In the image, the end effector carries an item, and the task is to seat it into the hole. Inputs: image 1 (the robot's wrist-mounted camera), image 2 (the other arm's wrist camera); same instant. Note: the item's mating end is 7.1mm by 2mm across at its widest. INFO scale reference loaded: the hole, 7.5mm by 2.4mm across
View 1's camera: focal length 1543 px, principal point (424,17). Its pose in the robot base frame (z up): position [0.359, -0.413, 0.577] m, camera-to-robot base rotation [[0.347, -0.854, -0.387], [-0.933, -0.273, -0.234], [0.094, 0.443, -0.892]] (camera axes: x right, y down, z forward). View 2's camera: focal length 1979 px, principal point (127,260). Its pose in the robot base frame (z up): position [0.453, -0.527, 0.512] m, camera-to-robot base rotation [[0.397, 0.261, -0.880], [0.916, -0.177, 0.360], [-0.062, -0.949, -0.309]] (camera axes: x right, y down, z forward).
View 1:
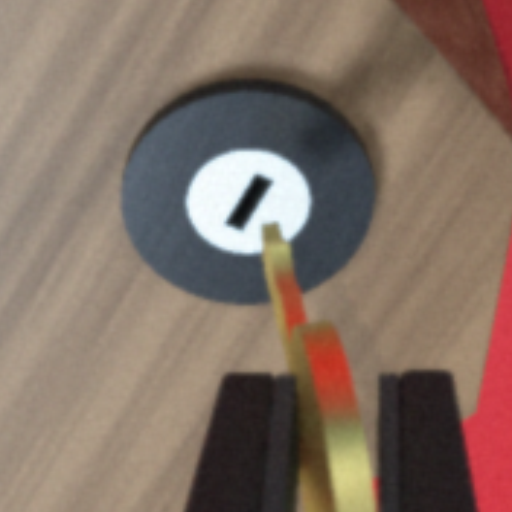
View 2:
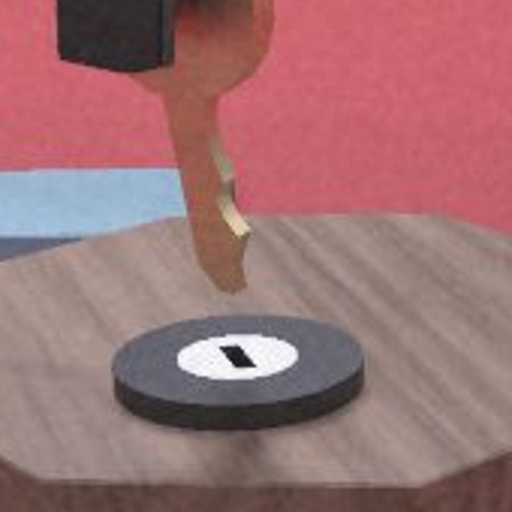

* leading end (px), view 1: (270,230)
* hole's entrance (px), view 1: (248,202)
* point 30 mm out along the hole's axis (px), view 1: (246,382)
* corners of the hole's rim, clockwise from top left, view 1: (255,171), (275,180), (242,232), (223,224)
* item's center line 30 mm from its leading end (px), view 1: (322,438)
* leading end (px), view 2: (233,289)
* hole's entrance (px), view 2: (237,357)
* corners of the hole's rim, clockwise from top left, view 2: (217,347), (238,344), (257,367), (236,370)
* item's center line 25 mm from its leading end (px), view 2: (187,67)
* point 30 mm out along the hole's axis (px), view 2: (224,89)
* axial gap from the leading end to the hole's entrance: 0.009 m
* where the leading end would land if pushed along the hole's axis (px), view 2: (237,367)
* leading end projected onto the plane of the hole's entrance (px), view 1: (269,184)
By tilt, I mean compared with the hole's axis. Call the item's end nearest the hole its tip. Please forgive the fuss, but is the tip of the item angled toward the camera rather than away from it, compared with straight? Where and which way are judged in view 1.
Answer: Yes
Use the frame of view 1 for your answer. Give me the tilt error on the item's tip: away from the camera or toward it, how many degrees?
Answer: Toward the camera, 3.1°
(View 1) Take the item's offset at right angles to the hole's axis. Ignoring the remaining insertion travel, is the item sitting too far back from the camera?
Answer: No.
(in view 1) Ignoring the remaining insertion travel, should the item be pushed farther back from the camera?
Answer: Yes.
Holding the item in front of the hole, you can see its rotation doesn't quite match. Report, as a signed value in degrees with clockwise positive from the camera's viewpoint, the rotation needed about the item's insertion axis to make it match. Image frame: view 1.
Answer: +30.6 degrees
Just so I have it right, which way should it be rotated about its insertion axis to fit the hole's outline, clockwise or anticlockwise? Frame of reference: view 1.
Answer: Clockwise
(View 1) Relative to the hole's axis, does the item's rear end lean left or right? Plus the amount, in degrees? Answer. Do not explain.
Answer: right, 8.4 deg
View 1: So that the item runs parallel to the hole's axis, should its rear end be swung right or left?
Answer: left
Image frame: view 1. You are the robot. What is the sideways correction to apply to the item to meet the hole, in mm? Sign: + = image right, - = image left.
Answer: -2 mm
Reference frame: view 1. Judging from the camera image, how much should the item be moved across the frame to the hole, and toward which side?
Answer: 2 mm toward the left
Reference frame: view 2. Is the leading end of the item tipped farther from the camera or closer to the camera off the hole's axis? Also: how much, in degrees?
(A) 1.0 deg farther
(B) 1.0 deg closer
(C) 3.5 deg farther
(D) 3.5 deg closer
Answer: C
